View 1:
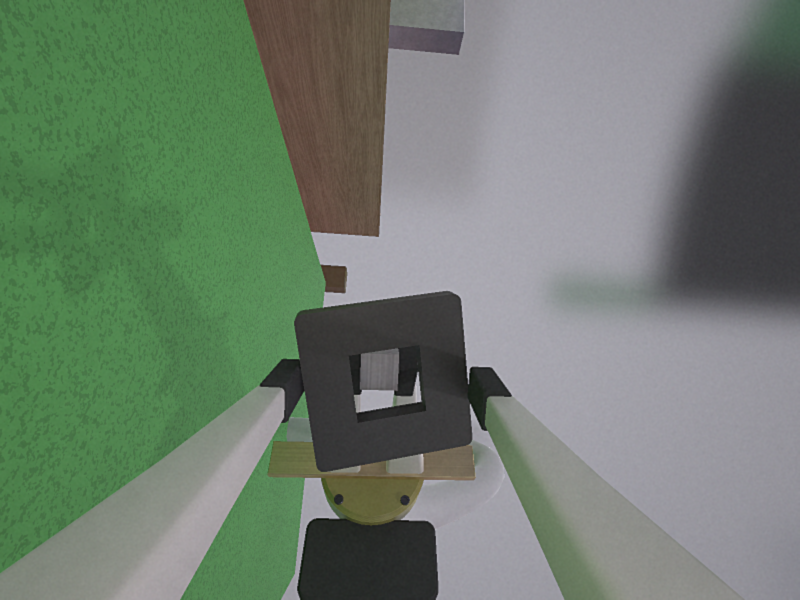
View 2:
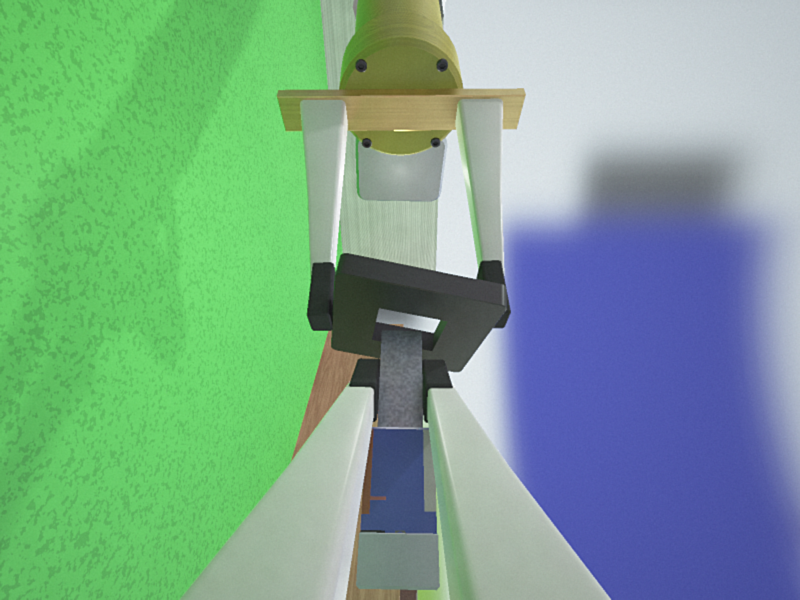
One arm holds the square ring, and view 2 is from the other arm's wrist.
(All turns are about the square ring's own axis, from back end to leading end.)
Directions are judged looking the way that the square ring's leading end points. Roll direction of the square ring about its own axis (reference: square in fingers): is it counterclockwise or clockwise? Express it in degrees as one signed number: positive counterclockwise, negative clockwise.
9
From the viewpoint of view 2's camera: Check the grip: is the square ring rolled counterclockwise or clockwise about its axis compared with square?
Clockwise
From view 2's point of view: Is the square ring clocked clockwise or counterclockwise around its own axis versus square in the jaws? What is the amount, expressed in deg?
Clockwise, 9°
